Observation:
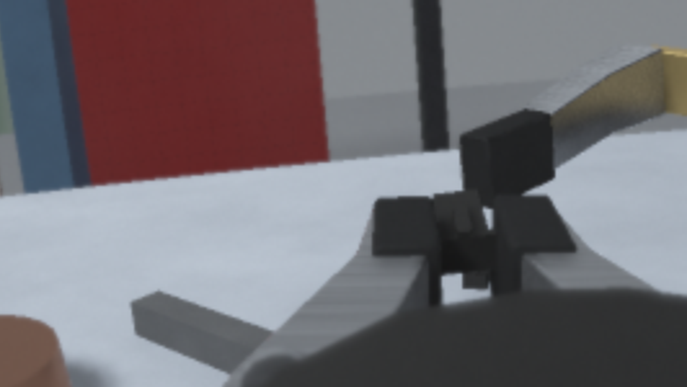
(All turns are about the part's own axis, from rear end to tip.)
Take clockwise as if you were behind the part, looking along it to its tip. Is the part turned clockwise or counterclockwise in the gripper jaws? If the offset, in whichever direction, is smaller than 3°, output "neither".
Counterclockwise
